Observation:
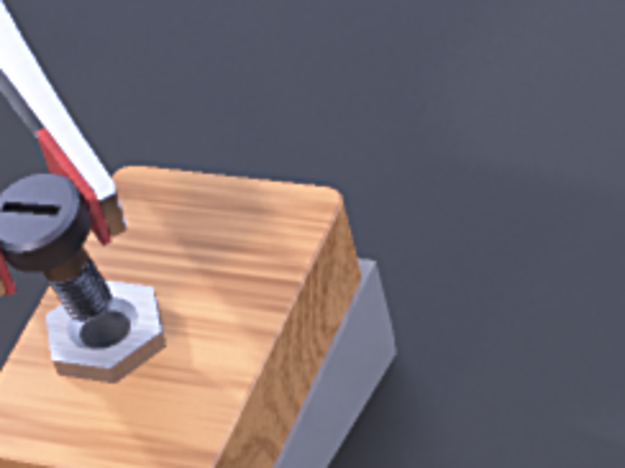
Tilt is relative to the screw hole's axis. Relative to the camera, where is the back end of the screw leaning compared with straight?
Toward the camera
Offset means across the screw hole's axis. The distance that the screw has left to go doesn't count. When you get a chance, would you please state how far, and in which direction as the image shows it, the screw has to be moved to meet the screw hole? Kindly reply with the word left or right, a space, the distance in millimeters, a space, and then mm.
right 0.9 mm
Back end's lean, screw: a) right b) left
b
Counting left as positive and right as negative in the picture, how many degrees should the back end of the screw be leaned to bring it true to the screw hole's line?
-8°
